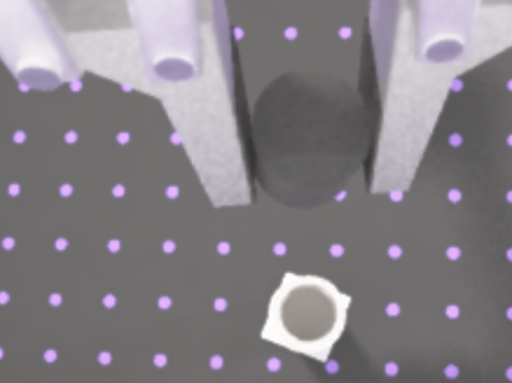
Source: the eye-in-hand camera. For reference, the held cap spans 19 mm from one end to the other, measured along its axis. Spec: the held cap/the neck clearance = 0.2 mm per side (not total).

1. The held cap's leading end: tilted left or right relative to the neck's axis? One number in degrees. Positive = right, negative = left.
-4
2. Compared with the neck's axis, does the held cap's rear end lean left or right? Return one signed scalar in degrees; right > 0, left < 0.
+4
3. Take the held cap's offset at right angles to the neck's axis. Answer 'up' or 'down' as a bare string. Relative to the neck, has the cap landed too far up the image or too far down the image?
up
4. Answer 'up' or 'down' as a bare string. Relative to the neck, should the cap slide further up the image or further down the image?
down
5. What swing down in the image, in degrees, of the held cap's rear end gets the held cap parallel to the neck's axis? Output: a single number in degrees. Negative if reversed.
0
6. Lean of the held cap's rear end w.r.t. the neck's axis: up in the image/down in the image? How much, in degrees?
0 degrees
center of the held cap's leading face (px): [303, 157]
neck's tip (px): [308, 312]
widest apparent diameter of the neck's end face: 72 px
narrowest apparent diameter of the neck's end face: 71 px
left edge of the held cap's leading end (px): [250, 155]
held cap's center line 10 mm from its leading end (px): [307, 143]
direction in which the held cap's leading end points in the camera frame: [-0.14, 0.08, 0.99]
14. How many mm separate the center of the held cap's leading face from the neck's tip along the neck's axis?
Can't tell exactly when looking along the axis: probably 23 to 39 mm. A look from the side would help.
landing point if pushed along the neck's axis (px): [302, 189]
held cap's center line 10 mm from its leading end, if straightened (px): [303, 143]
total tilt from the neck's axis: 4 degrees
